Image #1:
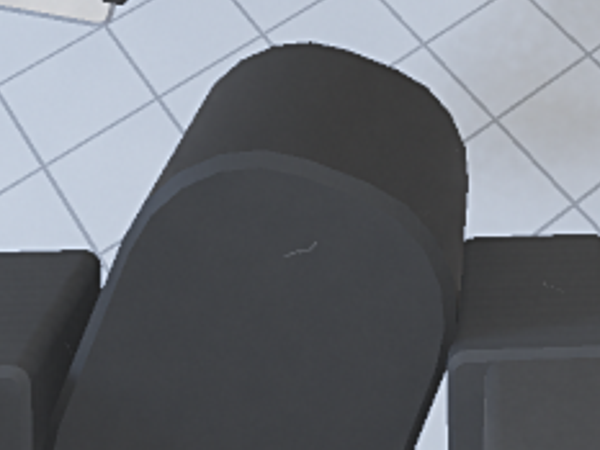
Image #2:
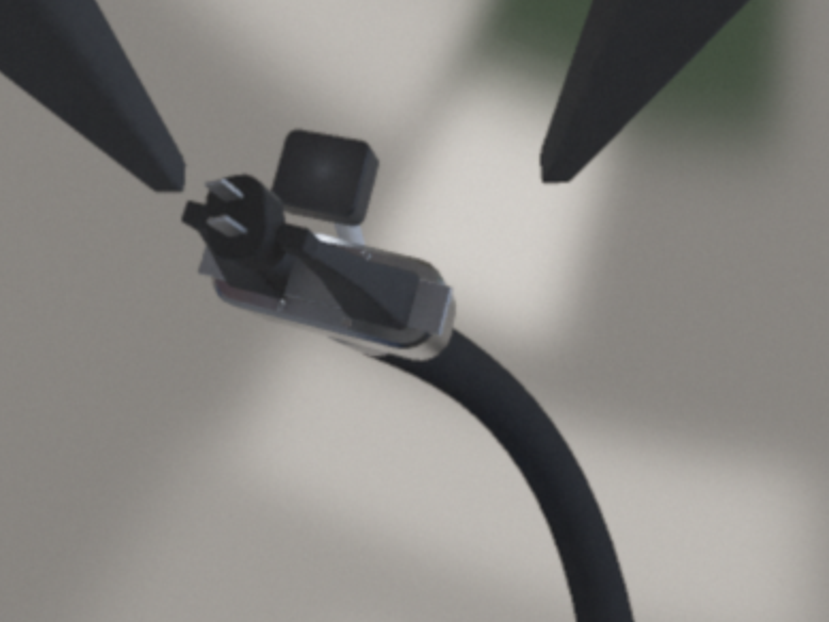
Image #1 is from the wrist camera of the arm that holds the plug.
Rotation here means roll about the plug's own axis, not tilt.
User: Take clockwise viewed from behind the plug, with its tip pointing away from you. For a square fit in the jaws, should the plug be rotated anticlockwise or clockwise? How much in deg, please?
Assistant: 23° anticlockwise

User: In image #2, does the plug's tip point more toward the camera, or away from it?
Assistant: toward

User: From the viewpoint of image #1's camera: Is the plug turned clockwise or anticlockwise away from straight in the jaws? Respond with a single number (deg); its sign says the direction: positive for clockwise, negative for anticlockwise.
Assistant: +23

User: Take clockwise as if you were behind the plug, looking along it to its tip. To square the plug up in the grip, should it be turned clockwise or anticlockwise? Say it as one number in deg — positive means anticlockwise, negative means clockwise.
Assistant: +23

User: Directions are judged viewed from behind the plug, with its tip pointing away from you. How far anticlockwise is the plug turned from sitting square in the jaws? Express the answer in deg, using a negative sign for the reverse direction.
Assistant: -23
